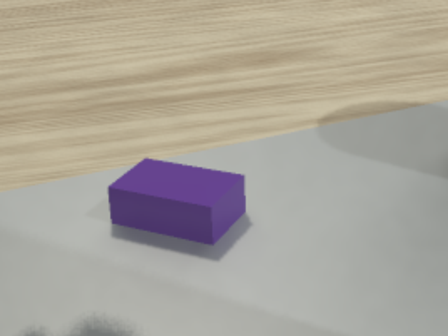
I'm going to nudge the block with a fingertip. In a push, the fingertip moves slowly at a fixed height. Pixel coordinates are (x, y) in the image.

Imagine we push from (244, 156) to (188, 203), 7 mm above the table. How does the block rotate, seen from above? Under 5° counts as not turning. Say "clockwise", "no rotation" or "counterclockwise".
clockwise
